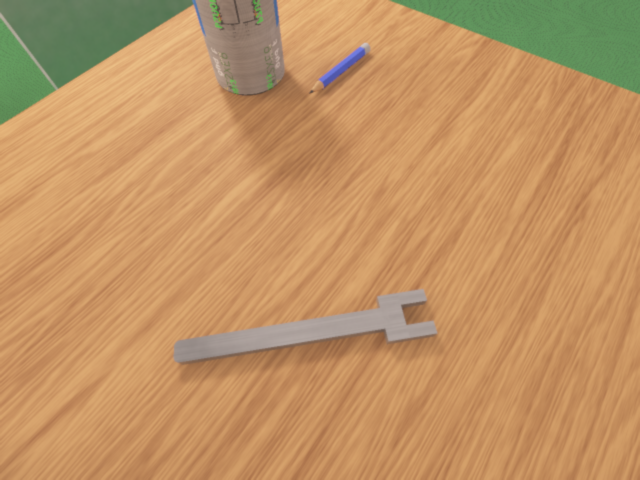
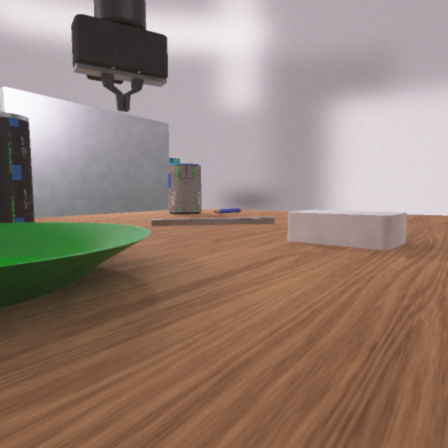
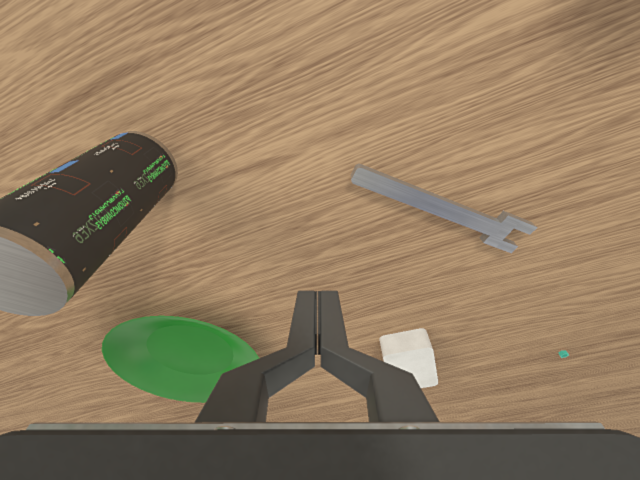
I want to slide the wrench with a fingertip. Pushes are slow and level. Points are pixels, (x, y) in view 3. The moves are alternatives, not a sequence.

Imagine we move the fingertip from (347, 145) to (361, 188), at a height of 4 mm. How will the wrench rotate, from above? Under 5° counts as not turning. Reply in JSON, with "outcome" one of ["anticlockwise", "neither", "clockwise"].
{"outcome": "anticlockwise"}

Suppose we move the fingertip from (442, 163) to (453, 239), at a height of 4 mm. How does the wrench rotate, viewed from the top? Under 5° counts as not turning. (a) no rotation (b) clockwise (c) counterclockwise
c

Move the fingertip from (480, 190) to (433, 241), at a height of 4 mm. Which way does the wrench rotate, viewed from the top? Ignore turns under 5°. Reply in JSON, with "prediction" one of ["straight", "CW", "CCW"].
{"prediction": "CW"}
